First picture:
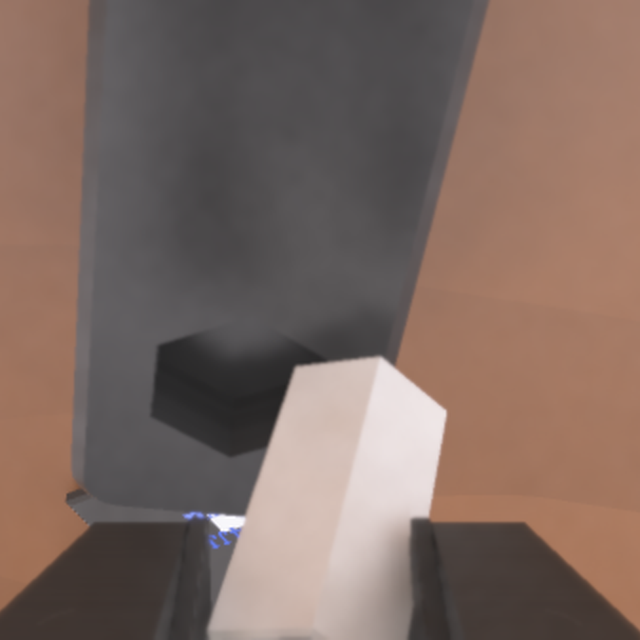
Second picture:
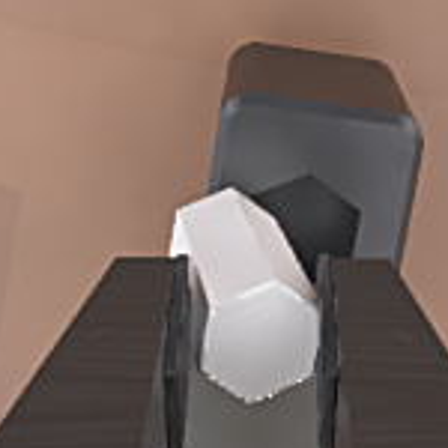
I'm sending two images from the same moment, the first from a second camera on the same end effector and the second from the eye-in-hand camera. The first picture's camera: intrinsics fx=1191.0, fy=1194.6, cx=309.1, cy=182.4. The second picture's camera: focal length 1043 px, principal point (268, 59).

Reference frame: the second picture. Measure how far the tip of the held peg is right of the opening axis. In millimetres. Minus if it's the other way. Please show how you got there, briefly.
Leading end at (221, 239), opening at (300, 233)
Gap along the axis ≈ 3.1 mm
Pushed straight in, it lands at (222, 231)
Its miss has a component of 78.3 px left
Scale that way ≈ 6.85 px/mm
Offset = 78.3 / 6.85 = 11.4 mm
=> -11.4
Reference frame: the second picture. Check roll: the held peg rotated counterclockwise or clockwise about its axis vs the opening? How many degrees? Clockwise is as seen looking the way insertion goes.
clockwise, 2 degrees
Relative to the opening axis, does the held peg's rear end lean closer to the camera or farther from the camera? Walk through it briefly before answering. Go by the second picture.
Leading end at (221, 239)
20 mm back along its center line: (248, 306)
If it were straight, that would be at (213, 302)
The difference has a component of 5.2 px farther from the camera
At about 7.38 px/mm, that's 5.2 / 7.38 = 0.7 mm
Its rear end leans asin(0.7 / 20) = 2° that way, so its leading end points closer to the camera
=> farther
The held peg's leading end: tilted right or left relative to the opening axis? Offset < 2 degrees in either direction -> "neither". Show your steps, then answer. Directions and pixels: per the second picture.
Leading end at (221, 239)
20 mm back along its center line: (248, 306)
If it were straight, that would be at (213, 302)
The difference has a component of 34.6 px right
At about 8.02 px/mm, that's 34.6 / 8.02 = 4.3 mm
Its rear end leans asin(4.3 / 20) = 12° that way, so its leading end points left
=> left
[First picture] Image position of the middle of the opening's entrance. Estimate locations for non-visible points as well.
(240, 390)
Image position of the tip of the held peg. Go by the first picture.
(362, 416)
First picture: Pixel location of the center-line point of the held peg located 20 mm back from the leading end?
(317, 594)
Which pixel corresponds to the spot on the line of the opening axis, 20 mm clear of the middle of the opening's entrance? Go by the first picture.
(228, 570)
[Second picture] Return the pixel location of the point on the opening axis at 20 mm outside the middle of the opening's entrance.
(304, 294)
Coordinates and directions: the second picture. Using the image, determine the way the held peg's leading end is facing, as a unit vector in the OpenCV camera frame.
[-0.21, -0.26, 0.94]
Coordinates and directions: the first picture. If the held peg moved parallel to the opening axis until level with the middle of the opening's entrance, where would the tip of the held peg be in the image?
(361, 392)
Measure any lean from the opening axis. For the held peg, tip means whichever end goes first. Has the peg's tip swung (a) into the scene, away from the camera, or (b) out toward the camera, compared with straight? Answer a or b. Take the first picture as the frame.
a
